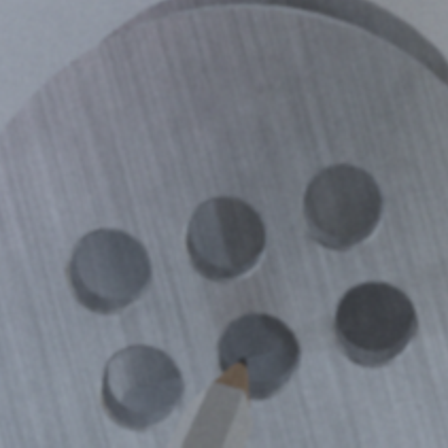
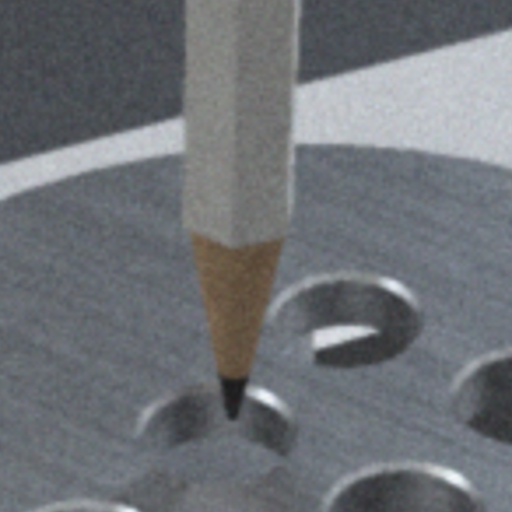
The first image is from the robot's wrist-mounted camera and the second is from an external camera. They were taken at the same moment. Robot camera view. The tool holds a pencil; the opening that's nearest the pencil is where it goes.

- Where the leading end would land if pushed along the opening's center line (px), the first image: [243, 359]
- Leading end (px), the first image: [243, 360]
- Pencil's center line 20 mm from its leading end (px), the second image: [238, 194]
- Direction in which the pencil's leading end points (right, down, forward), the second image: [-0.09, 0.73, 0.68]
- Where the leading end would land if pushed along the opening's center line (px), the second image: [232, 419]
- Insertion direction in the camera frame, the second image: [-0.03, 0.71, 0.70]
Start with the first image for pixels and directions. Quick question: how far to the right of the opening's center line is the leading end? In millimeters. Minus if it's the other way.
-2
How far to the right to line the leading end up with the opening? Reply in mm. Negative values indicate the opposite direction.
+2
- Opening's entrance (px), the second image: [216, 432]
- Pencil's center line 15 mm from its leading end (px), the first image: [225, 404]
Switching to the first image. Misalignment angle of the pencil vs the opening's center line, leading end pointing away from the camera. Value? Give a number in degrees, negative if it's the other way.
0
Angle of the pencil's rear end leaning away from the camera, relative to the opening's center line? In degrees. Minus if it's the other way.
0
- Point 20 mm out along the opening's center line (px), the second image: [205, 213]
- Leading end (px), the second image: [232, 417]
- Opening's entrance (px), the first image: [257, 356]
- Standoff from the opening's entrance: 0 mm
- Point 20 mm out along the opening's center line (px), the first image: [243, 419]
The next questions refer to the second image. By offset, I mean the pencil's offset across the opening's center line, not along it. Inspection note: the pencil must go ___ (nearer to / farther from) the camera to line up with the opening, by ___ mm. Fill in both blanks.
Nearer to, 2 mm
